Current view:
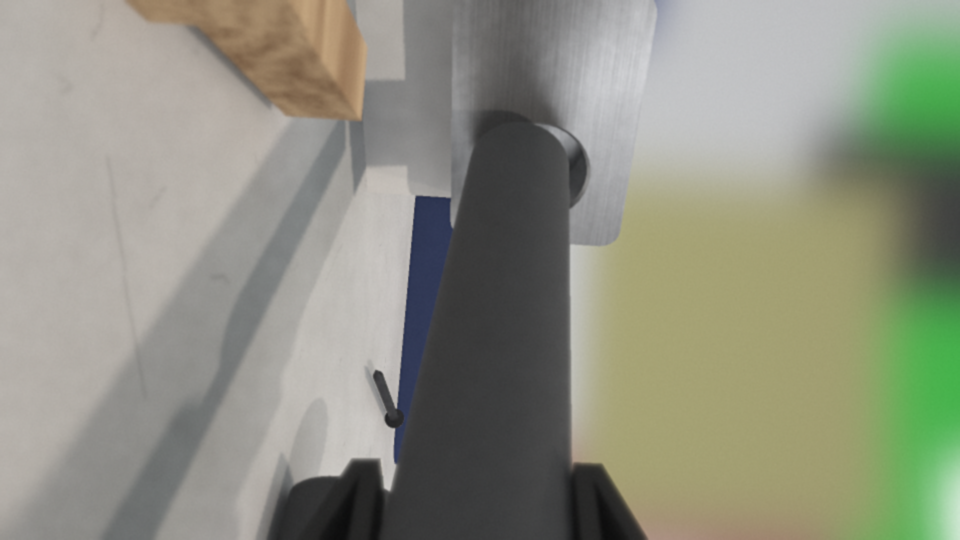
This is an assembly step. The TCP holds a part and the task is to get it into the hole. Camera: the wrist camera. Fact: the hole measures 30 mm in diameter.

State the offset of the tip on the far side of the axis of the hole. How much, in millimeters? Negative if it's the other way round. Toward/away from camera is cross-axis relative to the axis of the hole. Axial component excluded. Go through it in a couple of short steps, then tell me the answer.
Tip at (519, 168), hole at (535, 173)
Gap along the axis ≈ 8.5 mm
Pushed straight in, it lands at (519, 154)
Its miss has a component of 17.9 px towards the camera
Scale that way ≈ 3.1 px/mm
Offset = 17.9 / 3.1 = 5.8 mm
=> -5.8

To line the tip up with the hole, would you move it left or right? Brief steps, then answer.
Tip at (519, 168), hole at (535, 173)
Gap along the axis ≈ 8.5 mm
Pushed straight in, it lands at (519, 154)
Its miss has a component of 16.3 px left
Scale that way ≈ 3.46 px/mm
Offset = 16.3 / 3.46 = 4.7 mm
=> right

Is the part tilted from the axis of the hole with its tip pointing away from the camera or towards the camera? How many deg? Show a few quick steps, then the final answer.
If it were straight, the part would be seen about 28° from end-on
It's seen about 27° from end-on
Its back end leans 28 - 27 = 1° towards the camera, so its tip points away from the camera
=> away, 1 deg

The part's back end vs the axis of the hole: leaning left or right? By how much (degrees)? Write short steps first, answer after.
Tip at (519, 168)
50 mm back along its center line: (507, 270)
If it were straight, that would be at (513, 273)
The difference has a component of 5.9 px left
At about 4.48 px/mm, that's 5.9 / 4.48 = 1.3 mm
Its back end leans asin(1.3 / 50) = 1° that way, so its tip points right
=> left, 1 deg
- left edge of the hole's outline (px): (484, 171)
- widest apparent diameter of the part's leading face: 99 px
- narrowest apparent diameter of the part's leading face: 89 px
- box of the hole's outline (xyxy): [484, 125, 587, 217]
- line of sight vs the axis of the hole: 28 deg
